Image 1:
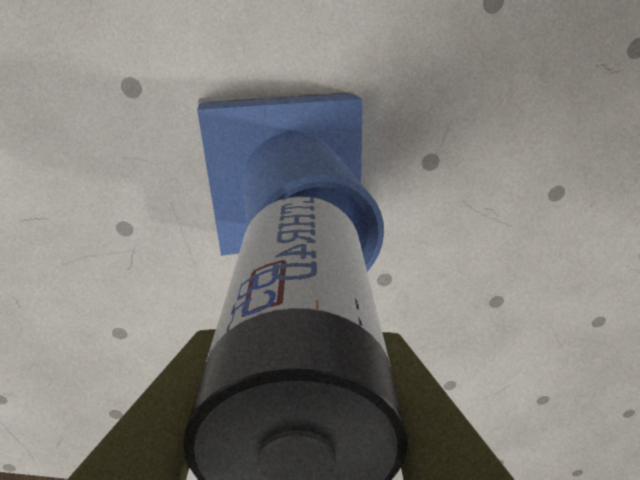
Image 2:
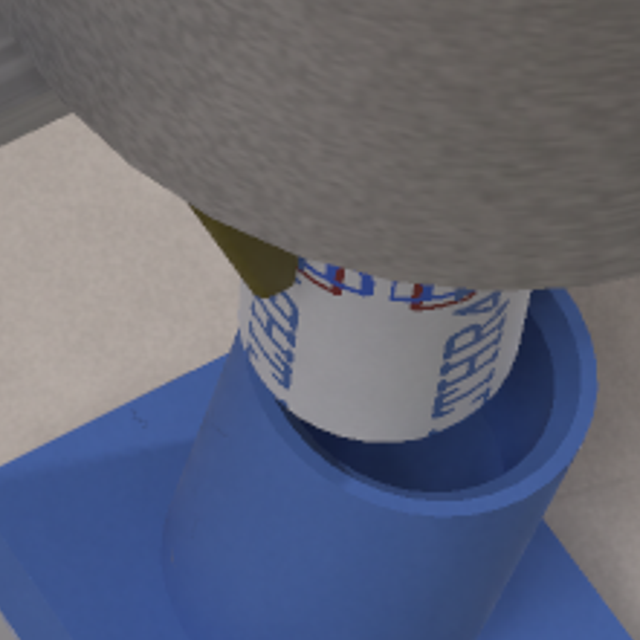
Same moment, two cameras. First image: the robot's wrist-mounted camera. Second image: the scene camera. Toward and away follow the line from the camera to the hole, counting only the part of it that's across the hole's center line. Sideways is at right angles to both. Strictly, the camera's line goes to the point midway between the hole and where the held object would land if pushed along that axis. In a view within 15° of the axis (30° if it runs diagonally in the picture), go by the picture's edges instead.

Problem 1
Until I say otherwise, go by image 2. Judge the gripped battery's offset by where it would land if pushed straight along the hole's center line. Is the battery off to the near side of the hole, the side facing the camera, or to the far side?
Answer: near

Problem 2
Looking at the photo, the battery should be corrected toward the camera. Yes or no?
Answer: No

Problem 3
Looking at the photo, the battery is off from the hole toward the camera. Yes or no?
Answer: Yes

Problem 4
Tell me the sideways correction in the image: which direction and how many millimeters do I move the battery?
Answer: Right, 5.1 mm

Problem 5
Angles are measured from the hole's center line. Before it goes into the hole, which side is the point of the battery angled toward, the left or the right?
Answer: It's angled toward the right.

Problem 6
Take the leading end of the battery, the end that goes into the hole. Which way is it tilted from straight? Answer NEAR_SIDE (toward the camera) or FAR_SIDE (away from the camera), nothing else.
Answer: FAR_SIDE

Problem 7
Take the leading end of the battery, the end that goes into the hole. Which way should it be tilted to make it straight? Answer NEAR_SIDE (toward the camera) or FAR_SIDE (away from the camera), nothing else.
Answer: NEAR_SIDE
